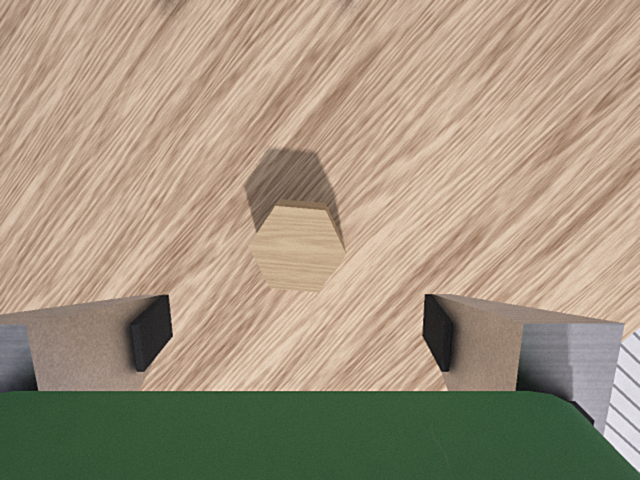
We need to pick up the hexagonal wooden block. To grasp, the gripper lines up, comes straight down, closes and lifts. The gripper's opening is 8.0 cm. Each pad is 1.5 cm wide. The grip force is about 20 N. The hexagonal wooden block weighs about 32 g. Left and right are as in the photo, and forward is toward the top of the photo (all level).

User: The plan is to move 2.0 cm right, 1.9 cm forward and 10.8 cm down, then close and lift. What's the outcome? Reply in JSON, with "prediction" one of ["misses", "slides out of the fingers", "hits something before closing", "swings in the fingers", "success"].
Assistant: {"prediction": "hits something before closing"}

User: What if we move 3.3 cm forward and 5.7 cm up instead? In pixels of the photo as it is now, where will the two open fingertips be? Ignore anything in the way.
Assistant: (12, 272) and (529, 270)

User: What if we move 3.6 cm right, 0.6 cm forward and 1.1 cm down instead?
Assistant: (288, 286) and (522, 286)

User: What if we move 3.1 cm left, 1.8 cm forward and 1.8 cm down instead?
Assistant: (99, 247) and (325, 246)

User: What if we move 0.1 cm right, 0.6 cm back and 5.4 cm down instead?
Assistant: (220, 278) and (394, 277)

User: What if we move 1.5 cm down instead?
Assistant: (188, 297) and (412, 296)

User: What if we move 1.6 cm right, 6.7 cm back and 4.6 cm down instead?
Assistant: (254, 405) and (423, 405)

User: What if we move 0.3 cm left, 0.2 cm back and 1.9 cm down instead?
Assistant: (184, 299) and (402, 298)

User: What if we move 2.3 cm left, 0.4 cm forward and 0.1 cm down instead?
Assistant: (100, 300) and (349, 299)
